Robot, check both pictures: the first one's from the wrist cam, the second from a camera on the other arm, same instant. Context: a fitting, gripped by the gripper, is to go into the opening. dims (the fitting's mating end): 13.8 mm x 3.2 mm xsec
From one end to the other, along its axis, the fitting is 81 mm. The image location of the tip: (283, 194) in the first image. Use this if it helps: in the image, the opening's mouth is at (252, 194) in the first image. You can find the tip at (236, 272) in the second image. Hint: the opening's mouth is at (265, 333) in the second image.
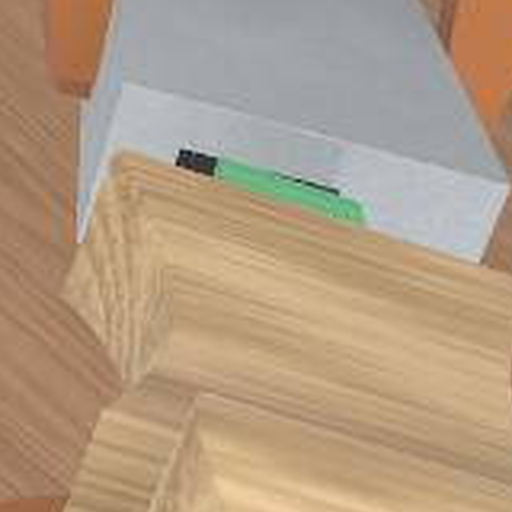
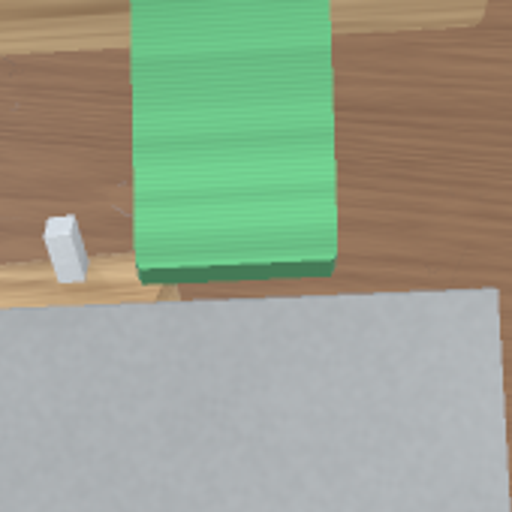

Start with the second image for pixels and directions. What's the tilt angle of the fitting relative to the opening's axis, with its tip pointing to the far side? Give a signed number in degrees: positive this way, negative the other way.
0
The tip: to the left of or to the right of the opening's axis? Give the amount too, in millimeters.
Left, 1.9 mm
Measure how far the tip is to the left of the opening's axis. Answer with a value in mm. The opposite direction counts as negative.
1.9
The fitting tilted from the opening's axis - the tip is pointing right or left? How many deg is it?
Left, 1°
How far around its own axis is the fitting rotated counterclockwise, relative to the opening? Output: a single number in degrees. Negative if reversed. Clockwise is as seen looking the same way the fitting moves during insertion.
-3
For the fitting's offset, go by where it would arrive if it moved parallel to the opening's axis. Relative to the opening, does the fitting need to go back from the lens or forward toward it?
Back from the lens, 2.3 mm.
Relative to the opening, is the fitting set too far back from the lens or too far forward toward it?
Too far forward toward the lens, 2.3 mm.
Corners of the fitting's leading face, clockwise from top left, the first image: (222, 157), (356, 201), (343, 229), (210, 186)
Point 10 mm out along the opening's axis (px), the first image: (260, 237)
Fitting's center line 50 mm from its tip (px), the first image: (332, 478)
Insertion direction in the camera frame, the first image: [0.01, -0.51, 0.86]
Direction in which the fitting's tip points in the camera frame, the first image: [0.03, -0.51, 0.86]
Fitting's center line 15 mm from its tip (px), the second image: (231, 66)
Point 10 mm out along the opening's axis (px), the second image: (260, 196)
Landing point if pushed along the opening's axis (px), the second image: (238, 324)
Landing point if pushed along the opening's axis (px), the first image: (280, 178)
